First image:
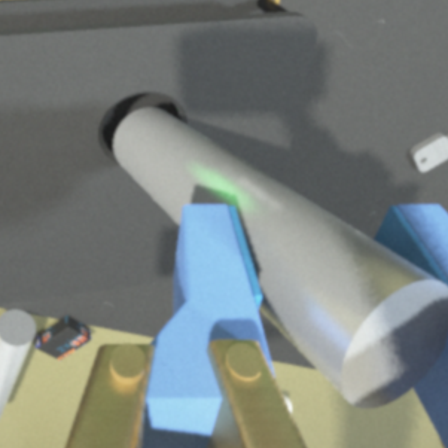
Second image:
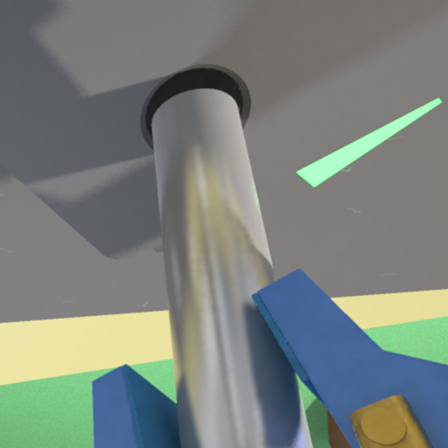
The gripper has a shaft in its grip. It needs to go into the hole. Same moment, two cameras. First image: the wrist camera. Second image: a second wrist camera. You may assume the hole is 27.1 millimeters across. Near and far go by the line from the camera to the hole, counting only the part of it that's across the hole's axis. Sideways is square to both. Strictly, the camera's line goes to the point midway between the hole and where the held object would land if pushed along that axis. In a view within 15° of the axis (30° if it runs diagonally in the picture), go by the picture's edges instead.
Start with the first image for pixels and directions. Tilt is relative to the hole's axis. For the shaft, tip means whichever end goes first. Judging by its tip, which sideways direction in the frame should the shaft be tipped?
Right

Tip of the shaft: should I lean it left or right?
Right.

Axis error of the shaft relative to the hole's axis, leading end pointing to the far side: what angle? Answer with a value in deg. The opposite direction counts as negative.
10

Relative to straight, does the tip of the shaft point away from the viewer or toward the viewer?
away

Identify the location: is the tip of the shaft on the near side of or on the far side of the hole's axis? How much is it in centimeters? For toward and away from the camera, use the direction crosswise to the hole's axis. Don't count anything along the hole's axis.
0.13 cm to the far side

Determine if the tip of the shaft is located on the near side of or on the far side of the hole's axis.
far side

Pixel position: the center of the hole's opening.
[143, 131]

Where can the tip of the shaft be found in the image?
[145, 140]

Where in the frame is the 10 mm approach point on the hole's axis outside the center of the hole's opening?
[150, 149]

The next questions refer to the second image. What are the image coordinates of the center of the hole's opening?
[194, 116]

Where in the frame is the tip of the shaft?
[193, 119]

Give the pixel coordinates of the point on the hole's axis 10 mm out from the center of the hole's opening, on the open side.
[200, 134]

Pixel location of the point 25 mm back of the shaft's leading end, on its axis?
[204, 194]

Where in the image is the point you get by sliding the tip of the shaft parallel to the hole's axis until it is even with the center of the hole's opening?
[191, 113]

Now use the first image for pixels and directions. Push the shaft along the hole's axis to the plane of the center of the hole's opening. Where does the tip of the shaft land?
[143, 134]
